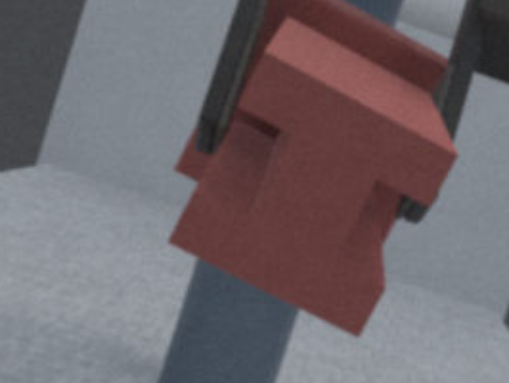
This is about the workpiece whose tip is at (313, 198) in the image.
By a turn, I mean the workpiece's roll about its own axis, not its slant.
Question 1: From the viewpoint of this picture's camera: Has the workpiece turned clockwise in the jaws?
Yes
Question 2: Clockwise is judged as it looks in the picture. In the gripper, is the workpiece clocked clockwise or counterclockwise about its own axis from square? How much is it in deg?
Clockwise, 9°
